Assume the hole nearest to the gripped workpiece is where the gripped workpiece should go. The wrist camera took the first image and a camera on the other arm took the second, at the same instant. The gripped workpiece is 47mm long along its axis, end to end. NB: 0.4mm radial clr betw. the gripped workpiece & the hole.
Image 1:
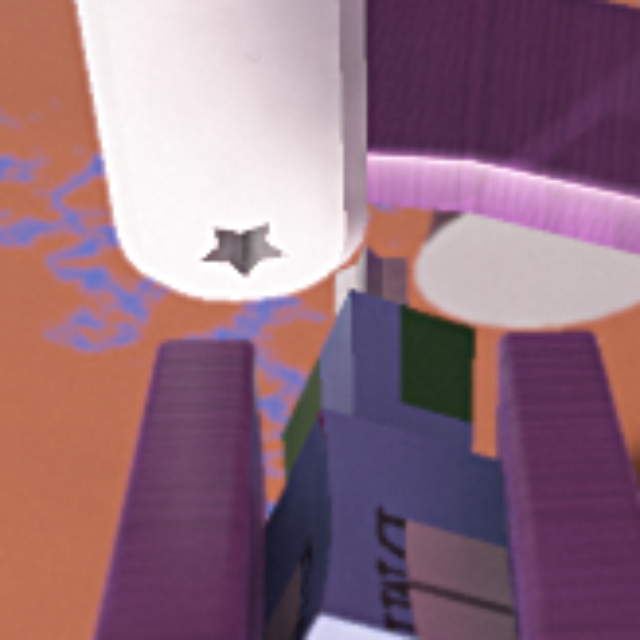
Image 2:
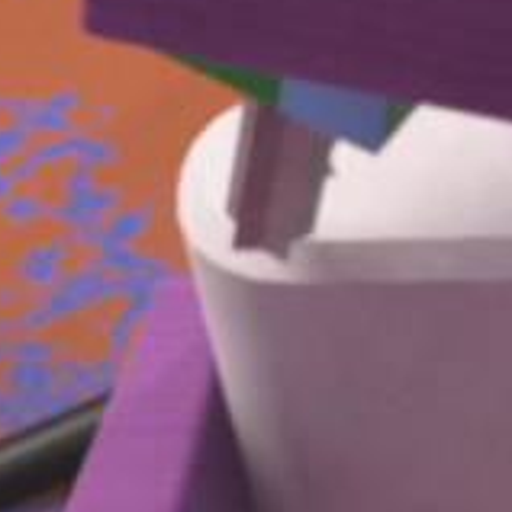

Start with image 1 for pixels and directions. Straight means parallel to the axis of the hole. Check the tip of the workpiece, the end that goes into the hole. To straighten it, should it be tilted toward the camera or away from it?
Toward the camera

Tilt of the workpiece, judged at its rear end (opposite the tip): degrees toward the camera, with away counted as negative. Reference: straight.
17°

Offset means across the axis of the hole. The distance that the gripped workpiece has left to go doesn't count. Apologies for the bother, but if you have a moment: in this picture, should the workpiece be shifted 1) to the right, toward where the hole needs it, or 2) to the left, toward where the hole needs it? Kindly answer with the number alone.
2

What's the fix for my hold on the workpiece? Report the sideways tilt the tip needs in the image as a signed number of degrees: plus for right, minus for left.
-3°

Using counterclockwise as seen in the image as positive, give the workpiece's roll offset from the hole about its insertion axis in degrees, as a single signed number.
-22

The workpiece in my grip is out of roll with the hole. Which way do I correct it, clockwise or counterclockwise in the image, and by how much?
Counterclockwise, by 22°.

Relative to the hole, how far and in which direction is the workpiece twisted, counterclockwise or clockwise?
It's twisted 22° clockwise.

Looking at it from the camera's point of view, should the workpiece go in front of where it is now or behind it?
front
